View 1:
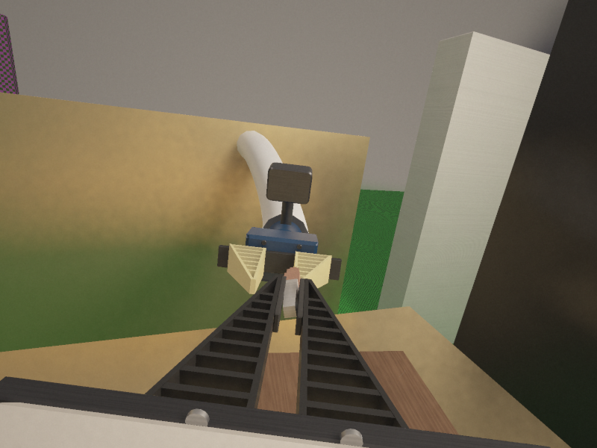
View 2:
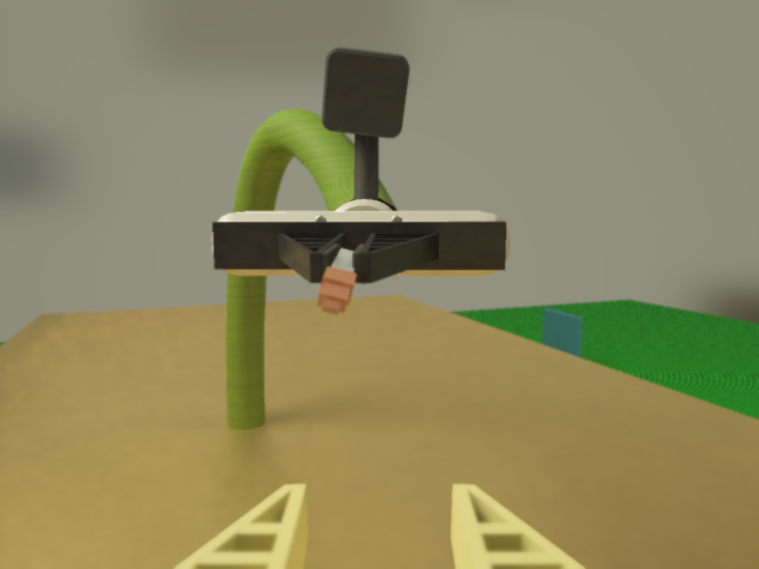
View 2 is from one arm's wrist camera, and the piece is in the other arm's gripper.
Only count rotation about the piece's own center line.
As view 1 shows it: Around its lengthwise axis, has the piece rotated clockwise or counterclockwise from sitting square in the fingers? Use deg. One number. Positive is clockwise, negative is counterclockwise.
-15
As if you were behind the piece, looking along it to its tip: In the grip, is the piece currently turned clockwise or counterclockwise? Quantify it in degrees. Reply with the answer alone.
15 degrees counterclockwise
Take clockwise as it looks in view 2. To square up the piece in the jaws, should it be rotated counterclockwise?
Yes
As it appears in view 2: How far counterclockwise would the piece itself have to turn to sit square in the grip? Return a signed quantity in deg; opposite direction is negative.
+15
